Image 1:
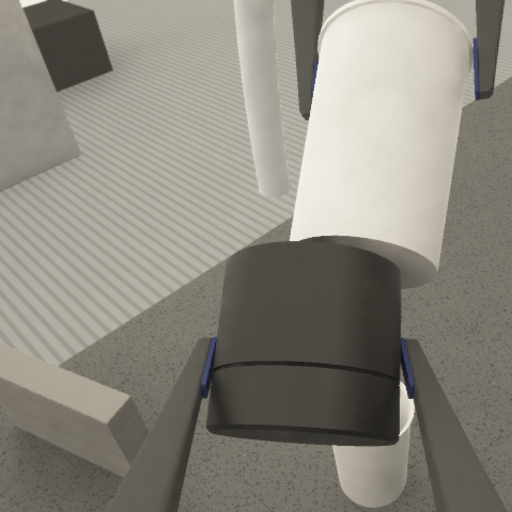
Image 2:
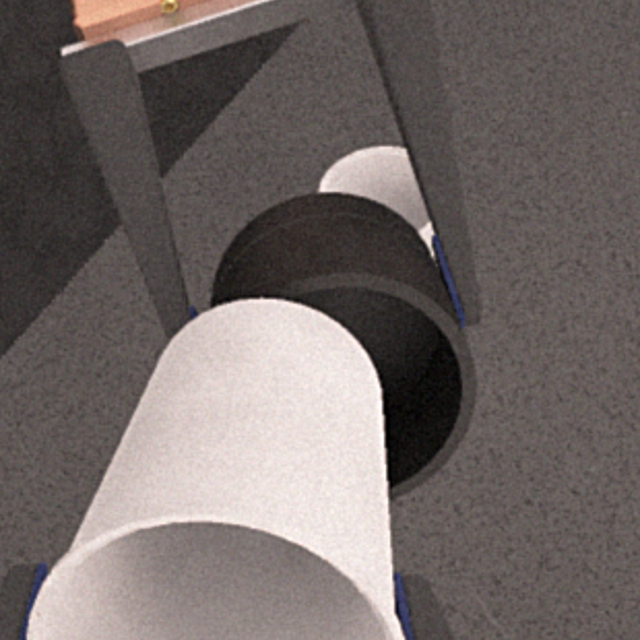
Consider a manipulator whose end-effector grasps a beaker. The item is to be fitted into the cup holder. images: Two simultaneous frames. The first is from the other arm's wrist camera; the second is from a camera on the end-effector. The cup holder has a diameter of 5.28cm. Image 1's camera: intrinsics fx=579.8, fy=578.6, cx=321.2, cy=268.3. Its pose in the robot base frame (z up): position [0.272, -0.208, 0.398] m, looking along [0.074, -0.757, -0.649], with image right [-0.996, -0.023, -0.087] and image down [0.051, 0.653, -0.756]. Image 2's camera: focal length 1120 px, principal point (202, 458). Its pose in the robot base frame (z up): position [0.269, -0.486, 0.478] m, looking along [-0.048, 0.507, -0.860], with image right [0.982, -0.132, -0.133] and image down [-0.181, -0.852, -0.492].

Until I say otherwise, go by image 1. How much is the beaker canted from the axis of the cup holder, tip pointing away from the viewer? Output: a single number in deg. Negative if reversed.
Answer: 2

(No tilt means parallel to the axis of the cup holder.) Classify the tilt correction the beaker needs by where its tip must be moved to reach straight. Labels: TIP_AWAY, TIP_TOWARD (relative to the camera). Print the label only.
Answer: TIP_TOWARD

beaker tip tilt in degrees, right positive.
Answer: -6

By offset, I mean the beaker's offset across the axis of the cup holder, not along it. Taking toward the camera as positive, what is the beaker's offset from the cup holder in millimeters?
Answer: 4.0 mm

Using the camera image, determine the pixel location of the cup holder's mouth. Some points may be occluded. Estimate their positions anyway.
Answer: (313, 274)

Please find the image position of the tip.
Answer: (361, 265)

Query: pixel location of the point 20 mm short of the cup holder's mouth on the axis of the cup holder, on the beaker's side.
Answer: (317, 221)

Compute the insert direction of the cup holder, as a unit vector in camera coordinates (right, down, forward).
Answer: [-0.06, 0.94, -0.34]

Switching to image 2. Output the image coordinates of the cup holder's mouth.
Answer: (340, 399)

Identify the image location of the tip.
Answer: (265, 405)

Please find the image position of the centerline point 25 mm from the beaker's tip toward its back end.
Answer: (253, 465)

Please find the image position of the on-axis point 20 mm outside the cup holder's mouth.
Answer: (347, 446)

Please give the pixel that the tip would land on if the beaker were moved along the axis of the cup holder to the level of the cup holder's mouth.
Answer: (265, 399)

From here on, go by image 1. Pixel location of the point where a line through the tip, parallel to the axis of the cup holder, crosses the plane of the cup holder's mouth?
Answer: (361, 273)
